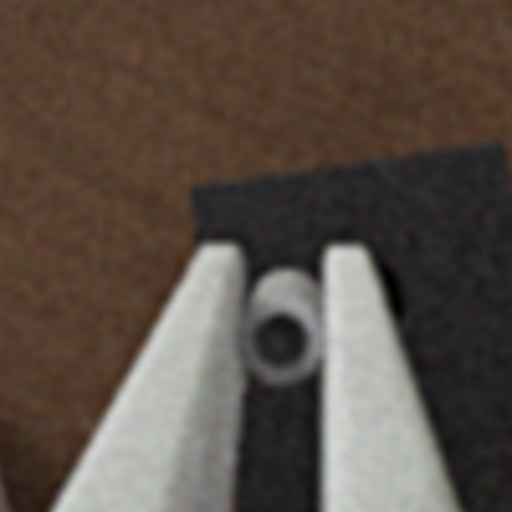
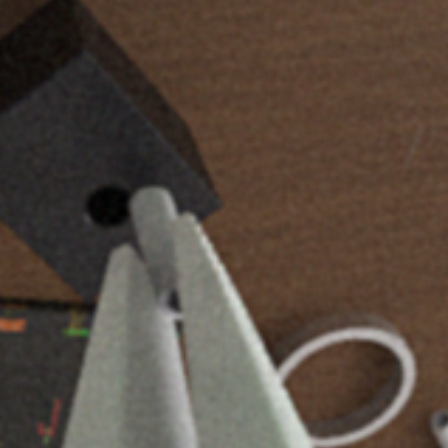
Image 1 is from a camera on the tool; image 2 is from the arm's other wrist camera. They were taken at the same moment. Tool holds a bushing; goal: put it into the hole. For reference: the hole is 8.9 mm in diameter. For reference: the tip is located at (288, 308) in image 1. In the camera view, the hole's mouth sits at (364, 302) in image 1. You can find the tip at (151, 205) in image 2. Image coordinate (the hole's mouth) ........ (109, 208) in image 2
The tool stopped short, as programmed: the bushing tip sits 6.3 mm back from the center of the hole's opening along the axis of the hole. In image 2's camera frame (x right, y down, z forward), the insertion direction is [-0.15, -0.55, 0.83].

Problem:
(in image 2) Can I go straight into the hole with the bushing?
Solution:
No. Move the bushing 7.4 mm left and 2.2 mm to the far side. Then slide it straight in.
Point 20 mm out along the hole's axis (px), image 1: (370, 319)
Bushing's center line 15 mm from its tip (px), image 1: (285, 323)
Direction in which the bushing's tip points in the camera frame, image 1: [0.01, 0.11, 0.99]
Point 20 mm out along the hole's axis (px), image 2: (124, 268)
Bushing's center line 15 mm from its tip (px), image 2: (165, 249)
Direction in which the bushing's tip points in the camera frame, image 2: [-0.15, -0.53, 0.83]
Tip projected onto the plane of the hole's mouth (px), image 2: (145, 187)
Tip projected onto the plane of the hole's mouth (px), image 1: (289, 303)
